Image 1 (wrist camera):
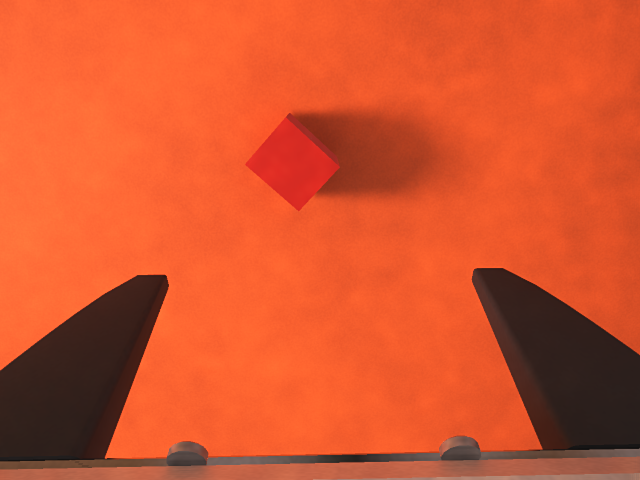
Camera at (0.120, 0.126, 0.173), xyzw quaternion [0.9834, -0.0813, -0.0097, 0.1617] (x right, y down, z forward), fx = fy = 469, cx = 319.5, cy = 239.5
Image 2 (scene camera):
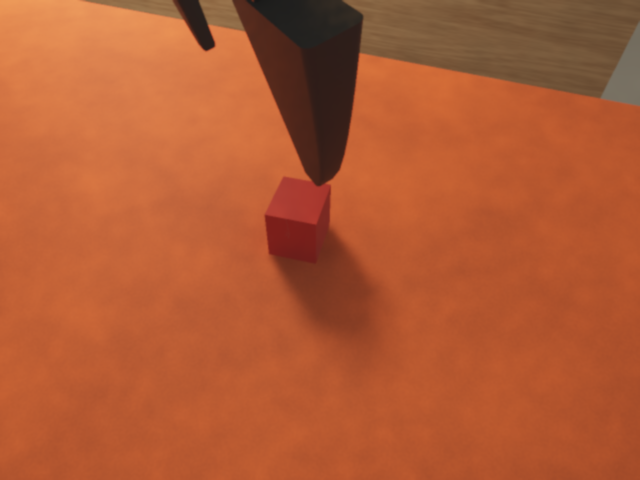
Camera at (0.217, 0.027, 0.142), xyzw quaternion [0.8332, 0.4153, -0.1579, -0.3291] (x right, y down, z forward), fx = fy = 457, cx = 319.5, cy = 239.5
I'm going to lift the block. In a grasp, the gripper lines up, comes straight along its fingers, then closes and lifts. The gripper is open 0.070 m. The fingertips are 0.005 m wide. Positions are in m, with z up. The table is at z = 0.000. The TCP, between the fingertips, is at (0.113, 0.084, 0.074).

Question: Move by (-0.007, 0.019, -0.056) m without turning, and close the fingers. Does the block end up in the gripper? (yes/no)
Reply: yes
